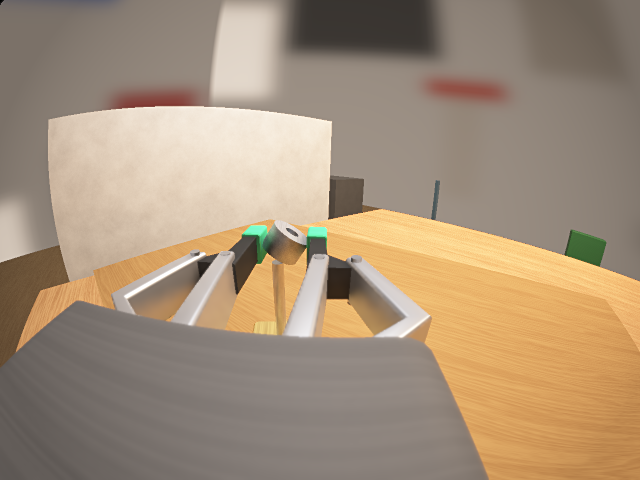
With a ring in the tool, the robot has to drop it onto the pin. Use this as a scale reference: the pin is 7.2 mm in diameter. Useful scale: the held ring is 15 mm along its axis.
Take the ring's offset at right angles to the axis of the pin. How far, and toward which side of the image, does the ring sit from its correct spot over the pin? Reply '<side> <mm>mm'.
right 1.0mm
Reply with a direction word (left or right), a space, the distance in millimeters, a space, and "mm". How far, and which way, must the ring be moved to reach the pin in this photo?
left 1.0 mm
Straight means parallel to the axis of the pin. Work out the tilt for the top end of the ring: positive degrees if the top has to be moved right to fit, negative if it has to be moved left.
-32°
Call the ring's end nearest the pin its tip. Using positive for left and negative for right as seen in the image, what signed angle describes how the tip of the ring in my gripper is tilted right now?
32°
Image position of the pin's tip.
[277, 262]
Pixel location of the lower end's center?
[279, 252]
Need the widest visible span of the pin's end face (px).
12 px
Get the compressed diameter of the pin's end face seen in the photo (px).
5 px
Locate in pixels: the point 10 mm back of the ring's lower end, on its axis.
[288, 238]
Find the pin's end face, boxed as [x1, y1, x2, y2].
[271, 259, 283, 264]
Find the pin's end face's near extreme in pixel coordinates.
[277, 264]
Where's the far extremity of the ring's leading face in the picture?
[279, 244]
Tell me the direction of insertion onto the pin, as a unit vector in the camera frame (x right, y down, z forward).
[-0.03, 0.95, 0.32]
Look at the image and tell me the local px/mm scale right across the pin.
1.7
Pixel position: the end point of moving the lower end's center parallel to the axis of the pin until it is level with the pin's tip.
[279, 262]
